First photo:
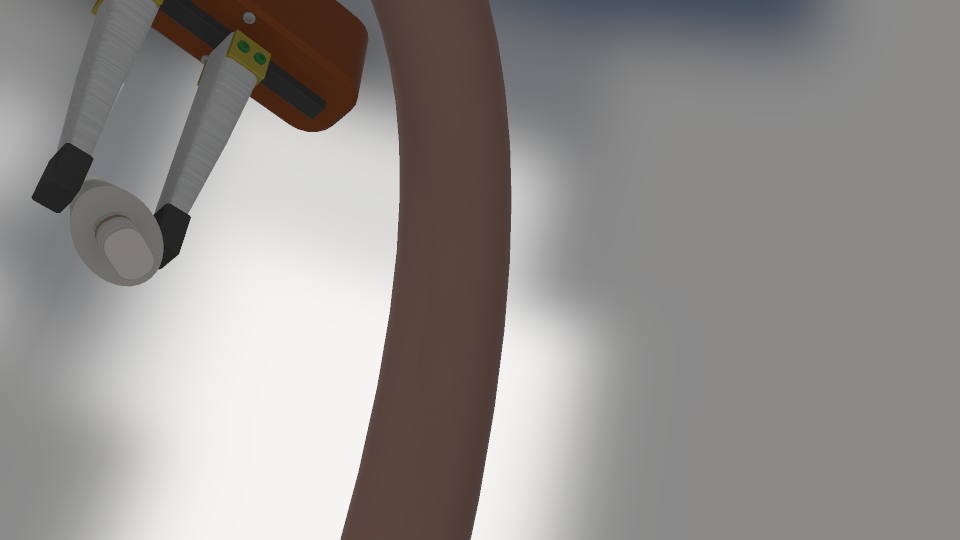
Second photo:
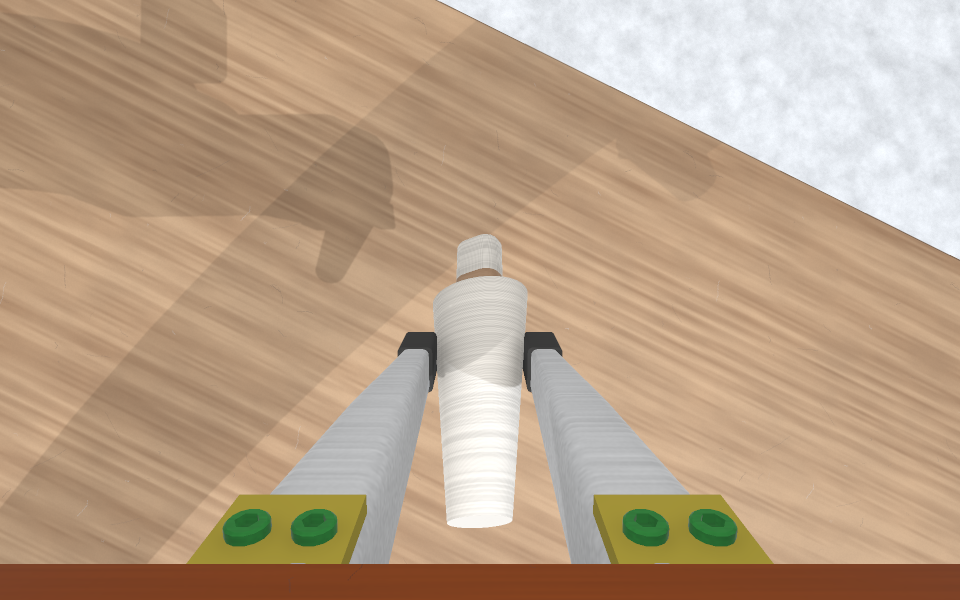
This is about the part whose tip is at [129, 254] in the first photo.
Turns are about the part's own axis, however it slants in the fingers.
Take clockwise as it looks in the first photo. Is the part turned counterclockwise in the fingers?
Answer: no
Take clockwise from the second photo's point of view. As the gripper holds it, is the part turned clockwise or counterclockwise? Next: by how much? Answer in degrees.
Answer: counterclockwise, 29 degrees
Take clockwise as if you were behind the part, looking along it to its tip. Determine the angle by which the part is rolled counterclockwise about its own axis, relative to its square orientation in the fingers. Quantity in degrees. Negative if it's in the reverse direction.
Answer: 29
